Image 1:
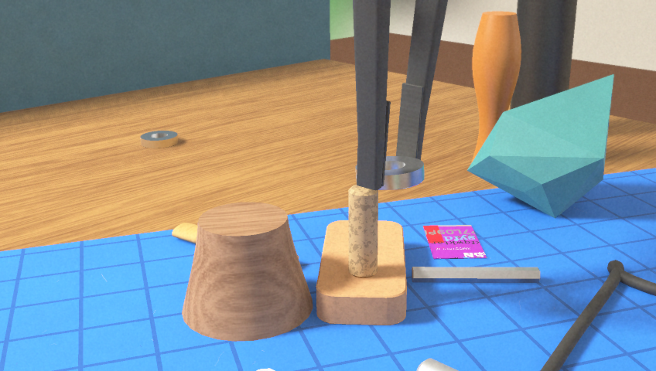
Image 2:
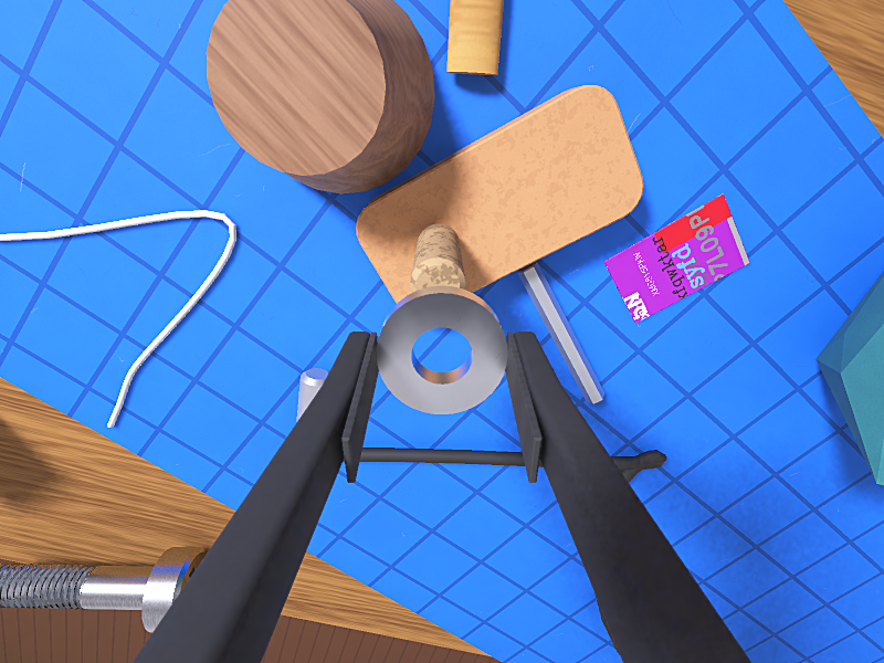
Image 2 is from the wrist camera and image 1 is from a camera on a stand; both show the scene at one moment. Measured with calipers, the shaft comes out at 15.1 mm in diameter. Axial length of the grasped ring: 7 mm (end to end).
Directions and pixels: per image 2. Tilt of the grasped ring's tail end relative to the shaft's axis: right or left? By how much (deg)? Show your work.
Leading end at (441, 345)
10 mm back along its center line: (442, 360)
If it were straight, that would be at (442, 363)
The difference has a component of 0.1 px right
At about 4.01 px/mm, that's 0.1 / 4.01 = 0.0 mm
Its tail end leans asin(0.0 / 10) = 0° that way
Answer: 0°
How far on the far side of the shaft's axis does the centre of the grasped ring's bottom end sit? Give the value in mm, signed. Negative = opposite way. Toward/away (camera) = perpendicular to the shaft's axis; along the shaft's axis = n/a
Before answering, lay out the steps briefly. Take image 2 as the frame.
Image 2: leading end at (441, 345), shaft at (437, 286)
Image 1: leading end at (390, 179), shaft at (363, 187)
Let g be the gap along the axis, d the offset away from image 2's camera, and s the offset to the right in image 2
s ≈ 1.2 mm
In image 2 it looks 15.8 mm out along the axis: 0.32 g + 0.95 d - 0.01 s = 15.8
In image 1 it looks 4.0 mm out along the axis: 0.94 g - 0.17 d + 0.3 s = 4.0
Solving: g = 6.5 mm, d = 14.5 mm
Answer: 14.5
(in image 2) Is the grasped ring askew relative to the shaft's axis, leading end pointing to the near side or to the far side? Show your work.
If it were straight, the grasped ring would be seen about 26° from end-on
It's seen about 21° from end-on
Its tail end leans 26 - 21 = 5° to the near side, so its leading end points to the far side
Answer: Far side
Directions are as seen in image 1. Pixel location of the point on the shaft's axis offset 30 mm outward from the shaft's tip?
(363, 130)
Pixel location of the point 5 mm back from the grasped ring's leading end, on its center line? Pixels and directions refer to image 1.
(389, 170)
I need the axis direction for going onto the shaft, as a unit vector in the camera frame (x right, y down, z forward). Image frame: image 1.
[0.01, 0.94, 0.34]
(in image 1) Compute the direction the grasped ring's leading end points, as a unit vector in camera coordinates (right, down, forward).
[0.08, 0.95, 0.30]
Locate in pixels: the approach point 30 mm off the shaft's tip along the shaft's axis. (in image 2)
(436, 332)
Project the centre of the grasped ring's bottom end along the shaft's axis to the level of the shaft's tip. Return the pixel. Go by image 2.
(441, 335)
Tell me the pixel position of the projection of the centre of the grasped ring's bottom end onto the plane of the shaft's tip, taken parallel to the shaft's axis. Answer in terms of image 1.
(390, 192)
